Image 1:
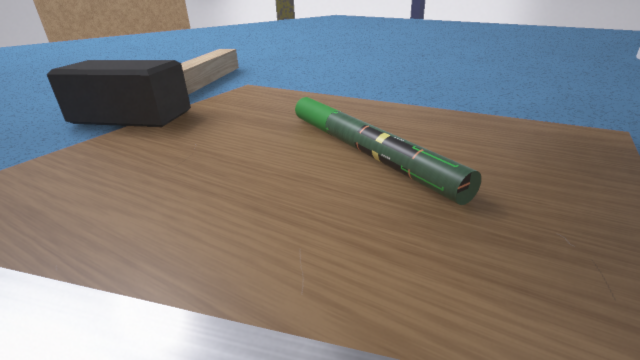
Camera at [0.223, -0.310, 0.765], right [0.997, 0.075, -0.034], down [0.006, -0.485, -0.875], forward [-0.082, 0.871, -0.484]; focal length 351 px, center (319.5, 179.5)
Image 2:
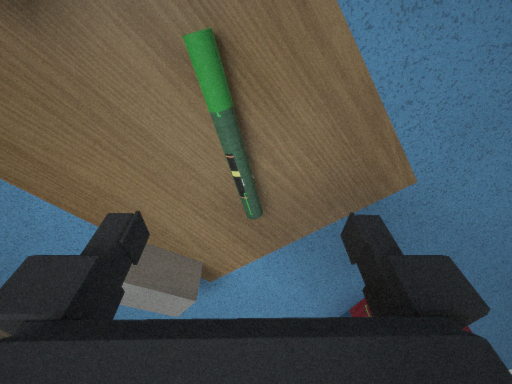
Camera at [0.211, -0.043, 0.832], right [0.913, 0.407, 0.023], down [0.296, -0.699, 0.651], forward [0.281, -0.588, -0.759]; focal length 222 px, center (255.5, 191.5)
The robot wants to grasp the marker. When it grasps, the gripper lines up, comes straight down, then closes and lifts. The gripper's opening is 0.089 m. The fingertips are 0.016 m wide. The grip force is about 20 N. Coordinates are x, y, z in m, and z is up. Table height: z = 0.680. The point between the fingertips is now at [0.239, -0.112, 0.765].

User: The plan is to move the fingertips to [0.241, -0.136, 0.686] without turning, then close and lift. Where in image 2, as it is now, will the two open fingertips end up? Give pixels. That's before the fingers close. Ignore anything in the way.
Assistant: [180, 164] and [294, 166]

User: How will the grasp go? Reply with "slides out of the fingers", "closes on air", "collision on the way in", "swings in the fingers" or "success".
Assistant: success

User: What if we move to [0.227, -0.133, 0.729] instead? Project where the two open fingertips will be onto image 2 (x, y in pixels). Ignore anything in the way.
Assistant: [142, 192] and [288, 193]

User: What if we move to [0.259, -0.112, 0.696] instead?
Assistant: [209, 154] and [334, 157]

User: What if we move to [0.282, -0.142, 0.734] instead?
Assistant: [222, 231] and [351, 231]

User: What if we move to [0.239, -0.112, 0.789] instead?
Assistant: [122, 271] and [364, 271]

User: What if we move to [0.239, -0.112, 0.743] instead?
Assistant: [160, 190] and [330, 191]

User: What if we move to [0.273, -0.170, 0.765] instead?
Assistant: [190, 292] and [329, 291]

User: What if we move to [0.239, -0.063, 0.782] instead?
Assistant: [144, 152] and [482, 159]

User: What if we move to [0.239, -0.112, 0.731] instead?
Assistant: [167, 175] and [324, 177]
